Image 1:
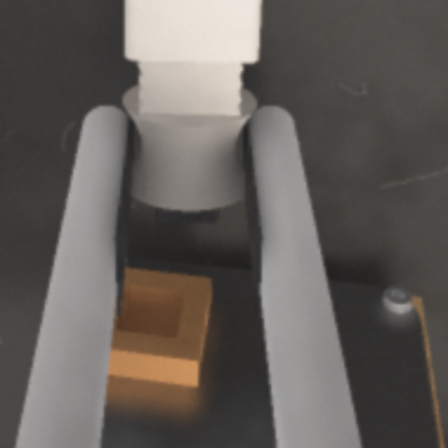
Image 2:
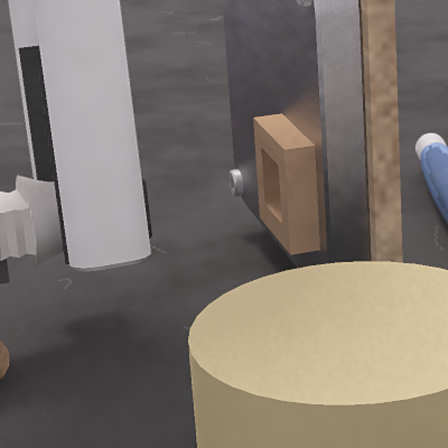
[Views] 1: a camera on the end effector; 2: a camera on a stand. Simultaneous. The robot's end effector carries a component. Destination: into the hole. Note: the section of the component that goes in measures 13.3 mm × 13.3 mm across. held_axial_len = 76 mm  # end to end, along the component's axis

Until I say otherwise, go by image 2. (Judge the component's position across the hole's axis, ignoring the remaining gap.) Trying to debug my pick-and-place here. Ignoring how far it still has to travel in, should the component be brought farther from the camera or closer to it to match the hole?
Closer
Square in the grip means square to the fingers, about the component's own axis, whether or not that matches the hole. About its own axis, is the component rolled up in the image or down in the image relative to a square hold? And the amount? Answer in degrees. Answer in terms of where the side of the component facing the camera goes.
0°
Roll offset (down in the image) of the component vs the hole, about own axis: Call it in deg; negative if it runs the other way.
-8
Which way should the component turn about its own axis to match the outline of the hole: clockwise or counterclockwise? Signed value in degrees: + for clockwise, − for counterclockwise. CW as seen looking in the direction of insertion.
8
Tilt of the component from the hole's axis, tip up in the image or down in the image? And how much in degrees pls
0°
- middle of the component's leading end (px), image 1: (186, 203)
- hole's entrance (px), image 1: (151, 310)
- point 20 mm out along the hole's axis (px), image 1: (152, 236)
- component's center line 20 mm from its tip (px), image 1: (189, 124)
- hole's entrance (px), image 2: (271, 185)
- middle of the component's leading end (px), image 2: (143, 203)
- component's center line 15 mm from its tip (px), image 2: (75, 213)
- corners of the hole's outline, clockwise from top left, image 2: (261, 146), (278, 165), (282, 224), (264, 203)
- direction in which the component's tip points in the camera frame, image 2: [0.92, -0.16, 0.36]
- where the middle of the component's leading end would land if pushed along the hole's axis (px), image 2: (263, 185)
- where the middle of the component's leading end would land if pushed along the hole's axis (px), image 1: (183, 306)
